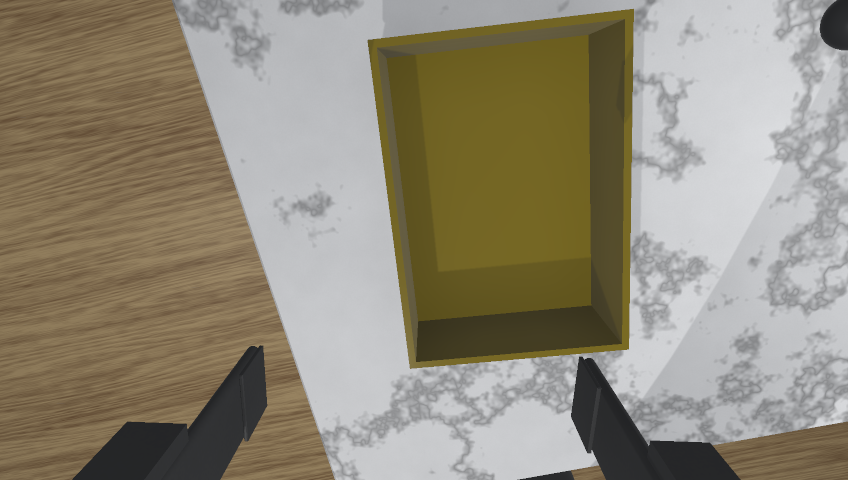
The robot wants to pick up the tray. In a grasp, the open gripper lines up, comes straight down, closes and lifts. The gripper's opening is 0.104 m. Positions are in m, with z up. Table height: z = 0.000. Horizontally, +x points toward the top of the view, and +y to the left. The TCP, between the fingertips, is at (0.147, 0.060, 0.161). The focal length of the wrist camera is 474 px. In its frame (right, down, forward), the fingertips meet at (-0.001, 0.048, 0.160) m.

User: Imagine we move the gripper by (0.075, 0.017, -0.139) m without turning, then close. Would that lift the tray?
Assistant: Yes.

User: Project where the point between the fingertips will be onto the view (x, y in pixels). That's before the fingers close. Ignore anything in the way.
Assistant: (394, 129)

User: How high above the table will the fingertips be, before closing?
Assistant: 0.021 m

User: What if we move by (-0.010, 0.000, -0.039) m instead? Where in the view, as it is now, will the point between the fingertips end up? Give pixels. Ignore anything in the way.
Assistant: (421, 350)

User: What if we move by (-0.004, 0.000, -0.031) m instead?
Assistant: (421, 346)

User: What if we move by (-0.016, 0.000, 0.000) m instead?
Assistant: (420, 421)

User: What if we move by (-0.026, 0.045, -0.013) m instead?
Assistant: (300, 422)

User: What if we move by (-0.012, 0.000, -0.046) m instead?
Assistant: (422, 346)

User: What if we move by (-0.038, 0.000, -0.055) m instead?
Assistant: (422, 386)

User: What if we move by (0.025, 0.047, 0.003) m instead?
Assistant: (272, 315)
